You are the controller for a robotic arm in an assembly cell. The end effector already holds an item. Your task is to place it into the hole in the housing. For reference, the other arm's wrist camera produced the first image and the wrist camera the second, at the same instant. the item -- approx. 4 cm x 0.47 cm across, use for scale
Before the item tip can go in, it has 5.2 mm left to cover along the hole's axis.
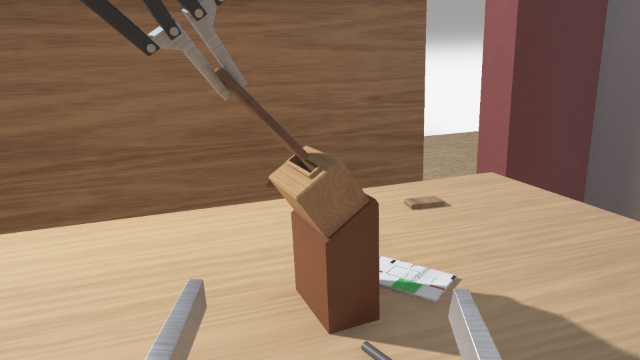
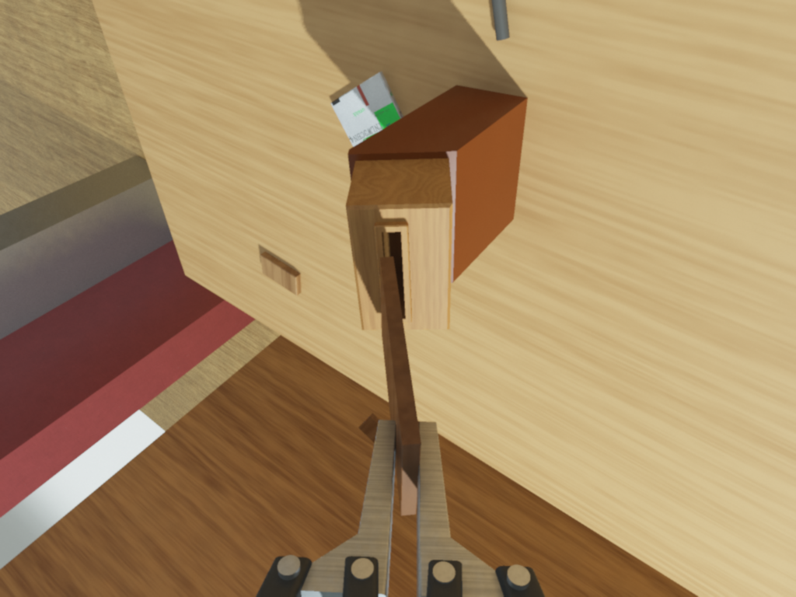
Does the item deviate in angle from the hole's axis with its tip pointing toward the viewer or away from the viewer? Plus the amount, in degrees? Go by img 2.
2 degrees toward

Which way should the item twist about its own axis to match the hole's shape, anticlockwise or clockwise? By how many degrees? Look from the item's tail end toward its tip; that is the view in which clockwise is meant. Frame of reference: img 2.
3 degrees anticlockwise

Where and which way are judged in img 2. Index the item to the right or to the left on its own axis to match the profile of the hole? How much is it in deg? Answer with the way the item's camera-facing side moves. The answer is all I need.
3 degrees left

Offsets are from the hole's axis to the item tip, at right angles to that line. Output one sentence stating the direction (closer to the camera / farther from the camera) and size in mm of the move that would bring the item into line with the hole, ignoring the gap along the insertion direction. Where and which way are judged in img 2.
Move it 5 mm closer to the camera.

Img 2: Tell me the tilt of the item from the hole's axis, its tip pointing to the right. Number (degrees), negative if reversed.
-8
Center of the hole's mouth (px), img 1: [302, 162]
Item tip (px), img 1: [298, 153]
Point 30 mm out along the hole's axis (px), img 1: [276, 127]
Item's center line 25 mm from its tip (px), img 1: [273, 127]
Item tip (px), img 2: [387, 297]
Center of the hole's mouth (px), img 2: [394, 278]
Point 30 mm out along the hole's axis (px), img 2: [390, 334]
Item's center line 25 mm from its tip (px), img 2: [393, 347]
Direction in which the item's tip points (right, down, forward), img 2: [-0.10, -0.68, 0.72]
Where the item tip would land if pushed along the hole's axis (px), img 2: [387, 289]
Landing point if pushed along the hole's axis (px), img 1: [303, 158]

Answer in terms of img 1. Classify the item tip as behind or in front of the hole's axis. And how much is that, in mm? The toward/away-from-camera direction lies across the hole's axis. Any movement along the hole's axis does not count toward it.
6 mm behind

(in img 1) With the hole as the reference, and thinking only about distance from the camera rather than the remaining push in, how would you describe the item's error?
Further from the camera than the target
